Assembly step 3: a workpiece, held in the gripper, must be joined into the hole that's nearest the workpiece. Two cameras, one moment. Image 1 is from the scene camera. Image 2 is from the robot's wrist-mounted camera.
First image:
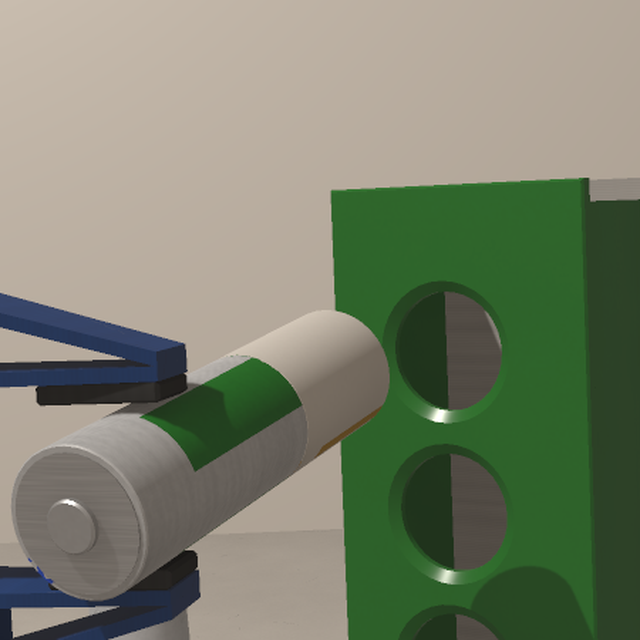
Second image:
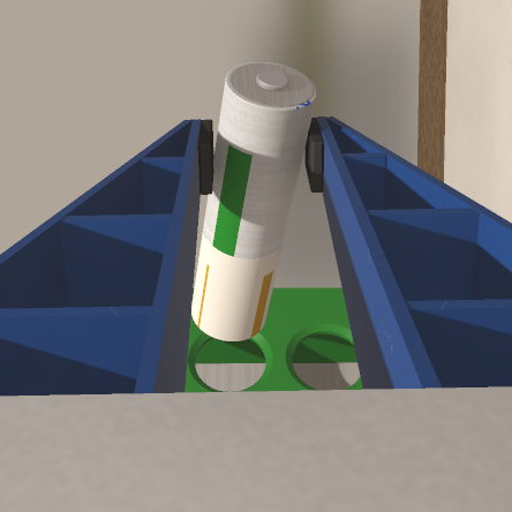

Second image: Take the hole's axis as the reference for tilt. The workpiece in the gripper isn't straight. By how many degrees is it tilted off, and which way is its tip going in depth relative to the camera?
4.6°, tip toward the camera
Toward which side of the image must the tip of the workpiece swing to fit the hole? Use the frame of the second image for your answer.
Right
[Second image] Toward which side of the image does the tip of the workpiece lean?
Left
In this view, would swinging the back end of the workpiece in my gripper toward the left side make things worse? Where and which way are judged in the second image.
No
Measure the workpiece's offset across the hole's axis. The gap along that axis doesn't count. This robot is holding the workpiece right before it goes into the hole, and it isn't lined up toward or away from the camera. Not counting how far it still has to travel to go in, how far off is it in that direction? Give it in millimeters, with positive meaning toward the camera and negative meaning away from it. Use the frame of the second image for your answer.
+5.1 mm
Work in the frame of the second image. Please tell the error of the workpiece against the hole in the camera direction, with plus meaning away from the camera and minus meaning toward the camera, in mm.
-5.1 mm
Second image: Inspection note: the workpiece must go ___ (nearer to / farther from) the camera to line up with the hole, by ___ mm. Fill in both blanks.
Farther from, 5.1 mm
